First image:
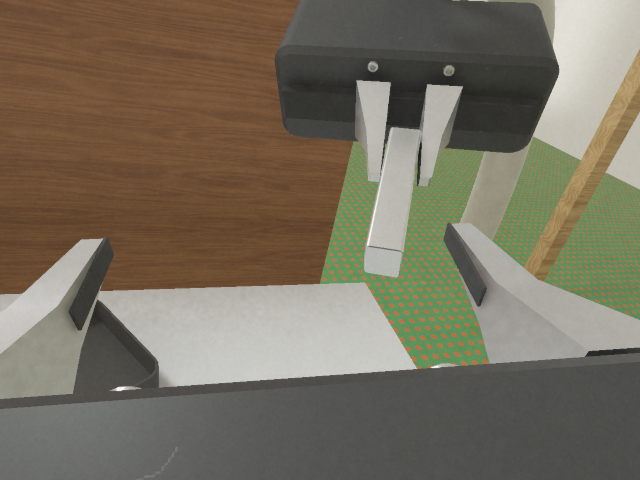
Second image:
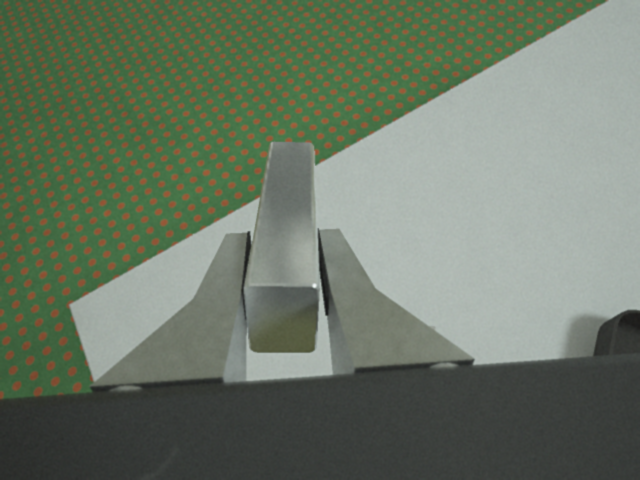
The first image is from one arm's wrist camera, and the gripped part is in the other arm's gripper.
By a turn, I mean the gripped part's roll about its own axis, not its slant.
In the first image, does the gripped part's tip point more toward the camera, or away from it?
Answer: Toward

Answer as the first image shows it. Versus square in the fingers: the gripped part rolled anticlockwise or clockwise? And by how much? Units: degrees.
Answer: Anticlockwise, 1 degree
